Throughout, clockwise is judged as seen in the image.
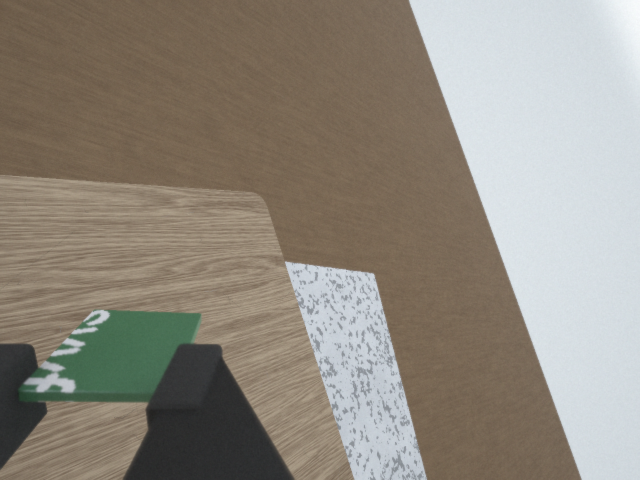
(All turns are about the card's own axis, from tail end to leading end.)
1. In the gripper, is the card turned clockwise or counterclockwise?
clockwise

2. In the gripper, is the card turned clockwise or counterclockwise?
clockwise
